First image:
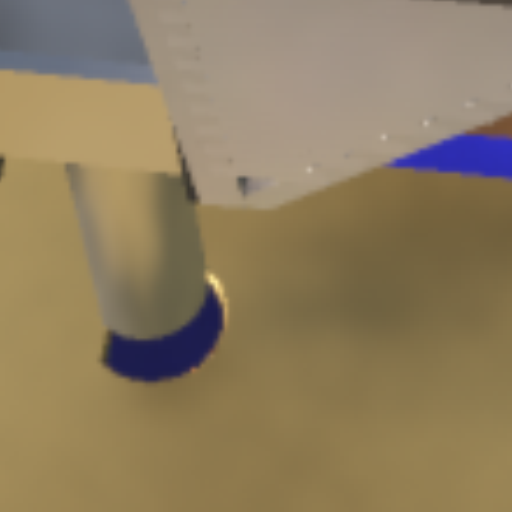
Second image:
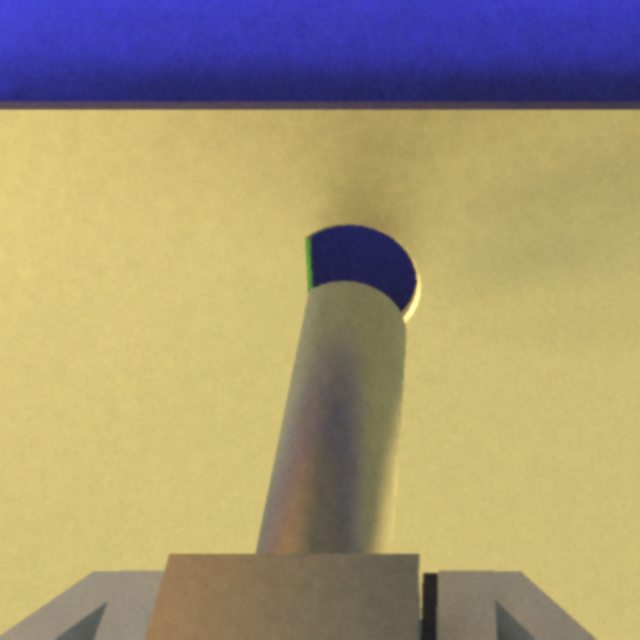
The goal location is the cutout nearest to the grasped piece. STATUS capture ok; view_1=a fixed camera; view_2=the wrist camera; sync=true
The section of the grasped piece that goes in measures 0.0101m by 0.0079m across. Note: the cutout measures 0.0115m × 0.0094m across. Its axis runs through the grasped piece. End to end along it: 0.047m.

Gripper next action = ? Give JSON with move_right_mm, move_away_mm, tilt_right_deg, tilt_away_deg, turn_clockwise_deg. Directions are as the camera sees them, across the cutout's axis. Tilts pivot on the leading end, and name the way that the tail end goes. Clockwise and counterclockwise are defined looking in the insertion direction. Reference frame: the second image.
{"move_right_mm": -0.1, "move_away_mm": -0.4, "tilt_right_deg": 0, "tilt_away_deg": 0, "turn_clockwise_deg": 0}
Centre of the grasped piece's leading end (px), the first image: [146, 283]
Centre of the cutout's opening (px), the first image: [155, 317]
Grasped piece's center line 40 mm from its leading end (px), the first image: [94, 35]
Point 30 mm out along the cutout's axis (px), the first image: [119, 145]
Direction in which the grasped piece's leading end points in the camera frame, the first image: [0.02, 0.53, 0.85]
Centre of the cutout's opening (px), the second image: [351, 284]
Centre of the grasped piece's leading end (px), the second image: [345, 334]
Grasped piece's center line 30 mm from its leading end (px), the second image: [306, 605]
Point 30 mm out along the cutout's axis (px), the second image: [318, 518]
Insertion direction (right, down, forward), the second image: [0.00, -0.39, 0.92]
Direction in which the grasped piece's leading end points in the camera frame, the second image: [0.00, -0.39, 0.92]
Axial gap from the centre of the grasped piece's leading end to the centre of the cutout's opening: 7.2 mm
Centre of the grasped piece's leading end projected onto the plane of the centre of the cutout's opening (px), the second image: [352, 288]
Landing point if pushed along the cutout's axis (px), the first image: [154, 322]
